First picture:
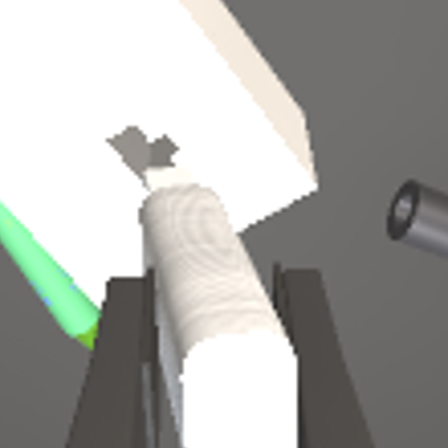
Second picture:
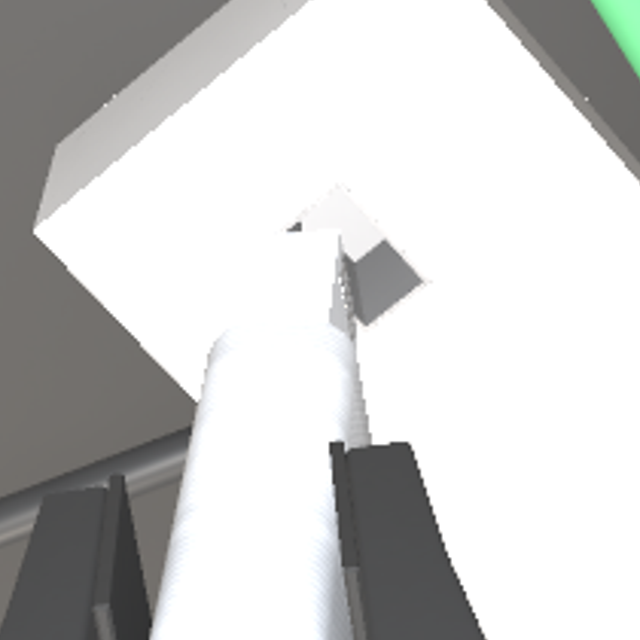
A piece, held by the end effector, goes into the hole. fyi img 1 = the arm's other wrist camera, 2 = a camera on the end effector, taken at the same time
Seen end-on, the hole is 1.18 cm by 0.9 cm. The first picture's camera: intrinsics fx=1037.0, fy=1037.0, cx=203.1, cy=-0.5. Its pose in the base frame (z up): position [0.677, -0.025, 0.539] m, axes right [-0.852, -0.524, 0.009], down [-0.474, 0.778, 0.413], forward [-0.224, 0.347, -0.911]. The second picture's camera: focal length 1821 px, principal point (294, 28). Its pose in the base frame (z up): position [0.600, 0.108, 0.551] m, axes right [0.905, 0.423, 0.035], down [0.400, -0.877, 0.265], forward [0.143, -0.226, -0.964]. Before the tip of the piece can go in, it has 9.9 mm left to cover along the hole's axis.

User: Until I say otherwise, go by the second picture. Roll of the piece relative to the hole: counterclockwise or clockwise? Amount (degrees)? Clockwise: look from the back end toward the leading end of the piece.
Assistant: clockwise, 32°
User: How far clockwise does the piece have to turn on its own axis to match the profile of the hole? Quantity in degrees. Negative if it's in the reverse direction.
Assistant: -32
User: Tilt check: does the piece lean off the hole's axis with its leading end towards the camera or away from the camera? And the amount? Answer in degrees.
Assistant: towards, 13°
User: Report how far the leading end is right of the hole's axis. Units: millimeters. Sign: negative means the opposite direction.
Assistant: -4.0
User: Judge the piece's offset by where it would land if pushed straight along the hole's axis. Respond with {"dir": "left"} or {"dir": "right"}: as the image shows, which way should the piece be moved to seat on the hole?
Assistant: {"dir": "right"}
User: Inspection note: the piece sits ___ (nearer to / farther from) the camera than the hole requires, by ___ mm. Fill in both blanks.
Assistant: Nearer to, 2.2 mm
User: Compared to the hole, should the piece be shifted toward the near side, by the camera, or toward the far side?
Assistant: Toward the far side, 2.2 mm.
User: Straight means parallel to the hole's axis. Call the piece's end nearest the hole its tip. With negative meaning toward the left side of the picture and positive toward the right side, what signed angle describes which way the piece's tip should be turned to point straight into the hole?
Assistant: -9°
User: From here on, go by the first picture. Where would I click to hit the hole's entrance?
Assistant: (143, 155)
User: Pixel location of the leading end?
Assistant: (167, 203)
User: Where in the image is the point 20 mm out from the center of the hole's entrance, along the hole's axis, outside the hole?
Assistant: (137, 234)
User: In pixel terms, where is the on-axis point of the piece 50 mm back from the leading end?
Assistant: (230, 384)
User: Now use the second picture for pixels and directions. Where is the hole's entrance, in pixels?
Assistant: (352, 258)
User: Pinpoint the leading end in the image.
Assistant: (310, 286)
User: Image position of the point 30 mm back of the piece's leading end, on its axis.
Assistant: (273, 552)
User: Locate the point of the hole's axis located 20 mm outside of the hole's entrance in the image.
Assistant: (369, 356)
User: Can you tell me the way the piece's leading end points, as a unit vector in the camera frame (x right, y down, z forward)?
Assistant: [0.09, -0.49, 0.86]
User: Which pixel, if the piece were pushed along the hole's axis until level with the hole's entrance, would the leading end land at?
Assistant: (305, 241)
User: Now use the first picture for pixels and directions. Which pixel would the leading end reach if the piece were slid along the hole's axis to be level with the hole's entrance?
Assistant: (169, 167)
